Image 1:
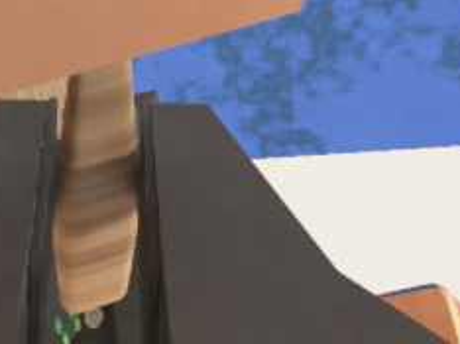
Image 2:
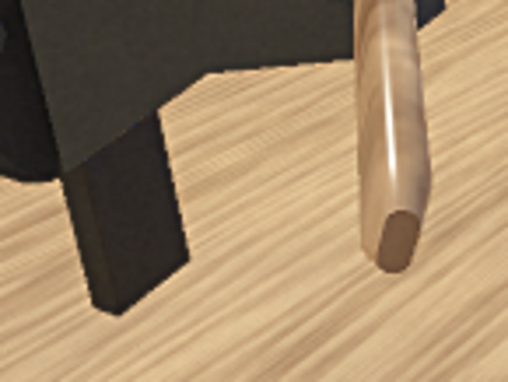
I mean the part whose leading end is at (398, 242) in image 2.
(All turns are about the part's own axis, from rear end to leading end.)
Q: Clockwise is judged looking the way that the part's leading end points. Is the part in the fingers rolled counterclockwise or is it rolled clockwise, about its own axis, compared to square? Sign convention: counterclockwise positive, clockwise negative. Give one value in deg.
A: 18.4

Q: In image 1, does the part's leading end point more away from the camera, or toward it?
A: Away
